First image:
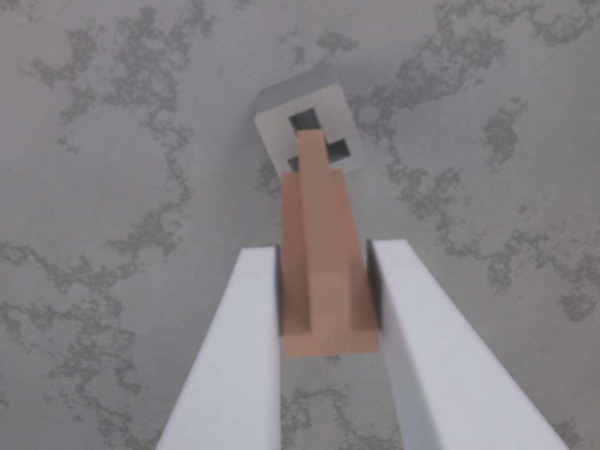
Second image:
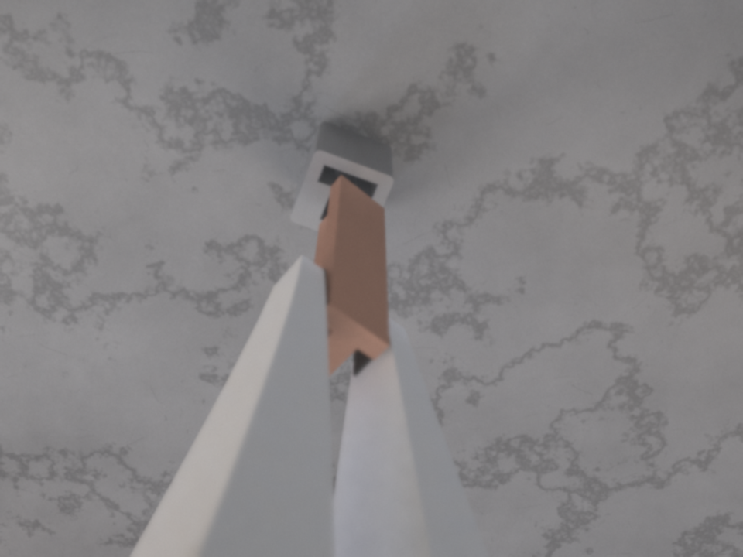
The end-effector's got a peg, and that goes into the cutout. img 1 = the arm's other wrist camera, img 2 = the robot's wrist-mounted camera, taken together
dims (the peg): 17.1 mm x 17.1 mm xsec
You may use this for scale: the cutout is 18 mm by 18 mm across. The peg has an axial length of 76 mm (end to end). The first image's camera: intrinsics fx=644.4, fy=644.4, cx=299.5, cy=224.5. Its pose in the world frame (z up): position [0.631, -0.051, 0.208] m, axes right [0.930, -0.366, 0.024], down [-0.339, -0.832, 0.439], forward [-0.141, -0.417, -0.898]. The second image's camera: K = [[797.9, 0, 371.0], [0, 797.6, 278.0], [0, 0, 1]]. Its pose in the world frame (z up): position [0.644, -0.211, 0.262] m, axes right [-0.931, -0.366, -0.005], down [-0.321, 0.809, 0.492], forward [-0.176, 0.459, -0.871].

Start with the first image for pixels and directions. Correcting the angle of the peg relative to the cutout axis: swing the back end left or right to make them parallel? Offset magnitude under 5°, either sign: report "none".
none
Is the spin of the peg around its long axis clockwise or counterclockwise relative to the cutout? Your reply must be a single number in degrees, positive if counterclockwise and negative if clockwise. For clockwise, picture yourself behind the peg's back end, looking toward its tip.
-19
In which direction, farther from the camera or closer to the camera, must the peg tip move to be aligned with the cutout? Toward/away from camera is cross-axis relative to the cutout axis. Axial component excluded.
Closer
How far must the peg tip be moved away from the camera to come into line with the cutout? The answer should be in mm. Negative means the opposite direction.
-1.7
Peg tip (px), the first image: (311, 159)
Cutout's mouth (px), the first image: (311, 140)
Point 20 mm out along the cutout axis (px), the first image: (314, 165)
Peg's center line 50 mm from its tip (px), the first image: (321, 244)
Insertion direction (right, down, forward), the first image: [-0.02, -0.44, 0.90]
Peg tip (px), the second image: (345, 211)
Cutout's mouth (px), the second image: (341, 199)
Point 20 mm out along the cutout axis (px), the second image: (338, 227)
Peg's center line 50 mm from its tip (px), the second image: (339, 292)
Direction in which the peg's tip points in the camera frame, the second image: [0.00, -0.48, 0.88]
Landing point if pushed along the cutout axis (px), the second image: (346, 197)
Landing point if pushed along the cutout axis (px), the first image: (309, 146)
